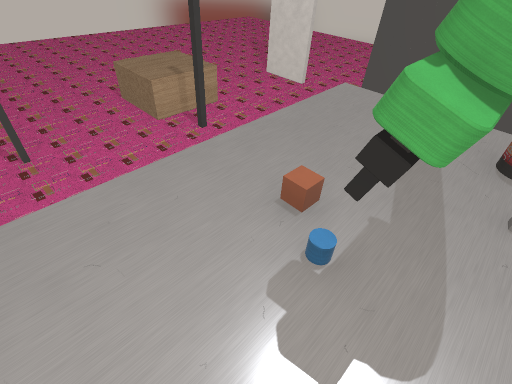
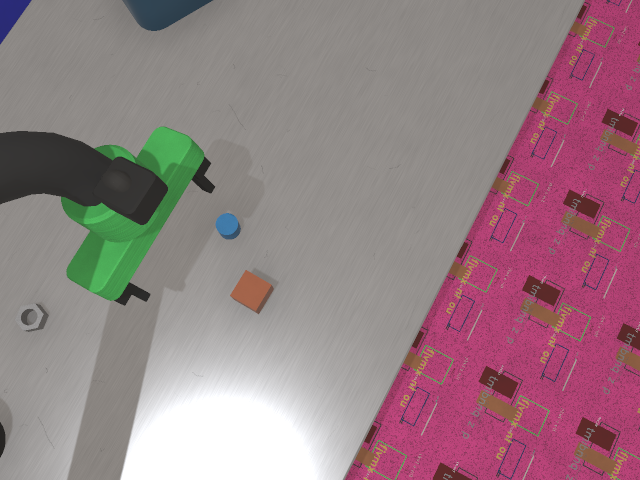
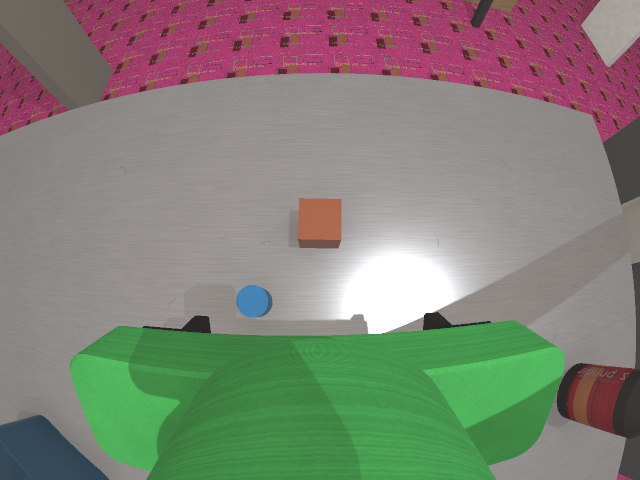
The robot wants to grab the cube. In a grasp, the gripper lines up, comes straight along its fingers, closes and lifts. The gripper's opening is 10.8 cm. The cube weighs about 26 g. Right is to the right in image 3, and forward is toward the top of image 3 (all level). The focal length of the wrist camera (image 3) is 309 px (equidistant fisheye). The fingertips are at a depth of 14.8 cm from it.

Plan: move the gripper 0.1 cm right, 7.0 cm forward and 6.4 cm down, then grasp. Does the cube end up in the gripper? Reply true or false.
true

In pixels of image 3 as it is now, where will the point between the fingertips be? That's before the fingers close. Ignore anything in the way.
(317, 225)

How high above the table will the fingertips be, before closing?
2.4 cm
